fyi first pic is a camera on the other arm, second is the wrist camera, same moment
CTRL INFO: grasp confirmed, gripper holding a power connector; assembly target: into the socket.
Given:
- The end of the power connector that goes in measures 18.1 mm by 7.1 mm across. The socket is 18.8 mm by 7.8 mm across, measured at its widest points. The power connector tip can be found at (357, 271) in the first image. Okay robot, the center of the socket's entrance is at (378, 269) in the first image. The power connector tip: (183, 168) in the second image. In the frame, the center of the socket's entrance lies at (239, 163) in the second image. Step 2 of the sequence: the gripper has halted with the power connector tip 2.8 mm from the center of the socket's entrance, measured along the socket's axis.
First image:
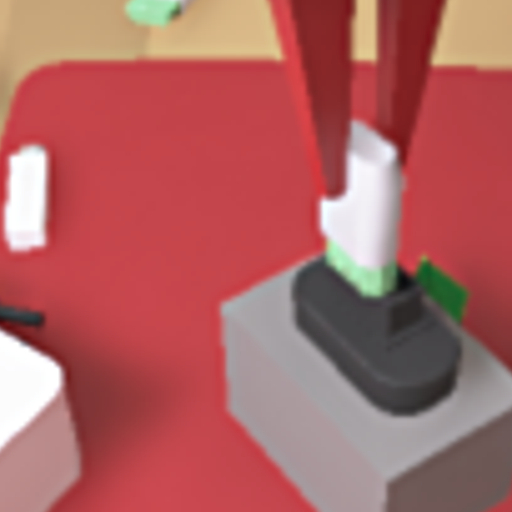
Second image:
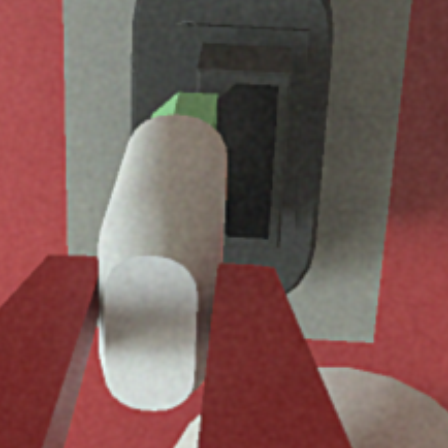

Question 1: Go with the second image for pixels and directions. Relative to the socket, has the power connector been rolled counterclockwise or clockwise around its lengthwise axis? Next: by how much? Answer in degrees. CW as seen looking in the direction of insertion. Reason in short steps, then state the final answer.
Across its tip, its midline runs from (152, 166) to (214, 170)
Matched to the socket, that would run from (152, 166) to (214, 170)
So it's rolled about 0°
Final answer: 0 degrees
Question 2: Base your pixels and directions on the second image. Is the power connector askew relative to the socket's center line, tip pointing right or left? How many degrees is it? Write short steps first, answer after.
Tip at (183, 168)
30 mm back along its center line: (159, 290)
If it were straight, that would be at (159, 285)
The difference has a component of 0.1 px left
At about 10.88 px/mm, that's 0.1 / 10.88 = 0.0 mm
Its back end leans asin(0.0 / 30) = 0° that way
Final answer: 0 degrees
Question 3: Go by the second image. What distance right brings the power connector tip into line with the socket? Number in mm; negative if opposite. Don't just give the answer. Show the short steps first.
Tip at (183, 168), socket at (239, 163)
Gap along the axis ≈ 2.8 mm
Pushed straight in, it lands at (185, 159)
Its miss has a component of 54.5 px left
Scale that way ≈ 8.66 px/mm
Offset = 54.5 / 8.66 = 6.3 mm
Final answer: 6.3
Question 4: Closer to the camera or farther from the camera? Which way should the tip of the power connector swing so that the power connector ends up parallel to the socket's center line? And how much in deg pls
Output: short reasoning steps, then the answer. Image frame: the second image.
If it were straight, the power connector would be seen about 21° from end-on
It's seen about 22° from end-on
Its back end leans 22 - 21 = 1° farther from the camera, so its tip points closer to the camera
Final answer: Farther, 1 degree
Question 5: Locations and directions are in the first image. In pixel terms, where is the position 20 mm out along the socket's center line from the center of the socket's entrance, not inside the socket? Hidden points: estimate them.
(382, 205)
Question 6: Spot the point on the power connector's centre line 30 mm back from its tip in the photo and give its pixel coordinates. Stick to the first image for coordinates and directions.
(362, 173)
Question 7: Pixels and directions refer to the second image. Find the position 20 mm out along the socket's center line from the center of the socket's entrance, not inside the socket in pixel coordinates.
(233, 232)
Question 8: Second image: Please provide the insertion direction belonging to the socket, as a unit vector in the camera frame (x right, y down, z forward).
[0.06, -0.46, 0.89]
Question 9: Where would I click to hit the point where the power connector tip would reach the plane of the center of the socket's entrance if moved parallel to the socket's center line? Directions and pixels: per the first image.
(357, 279)
